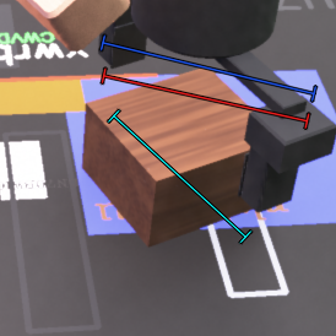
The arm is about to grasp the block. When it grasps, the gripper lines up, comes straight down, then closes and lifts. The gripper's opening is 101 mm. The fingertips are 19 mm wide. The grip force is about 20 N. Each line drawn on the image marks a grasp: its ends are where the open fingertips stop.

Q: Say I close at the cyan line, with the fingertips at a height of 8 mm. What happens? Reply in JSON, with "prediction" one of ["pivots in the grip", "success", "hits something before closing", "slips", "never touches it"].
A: {"prediction": "success"}
